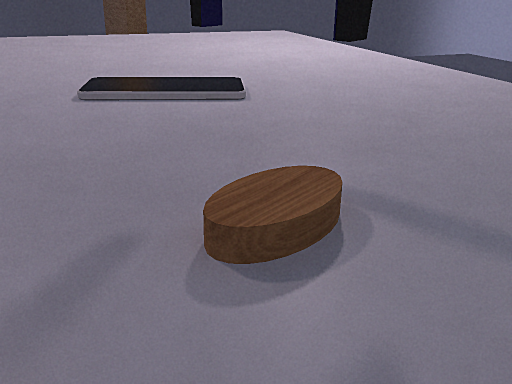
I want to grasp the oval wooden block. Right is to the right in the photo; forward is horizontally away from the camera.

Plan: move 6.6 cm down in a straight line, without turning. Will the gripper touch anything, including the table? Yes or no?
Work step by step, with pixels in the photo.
Path of the gripper's tip: [271, 31] to [268, 144]
Height above the table: 8.1 cm to 1.5 cm
Nothing is in the way.
Answer: No
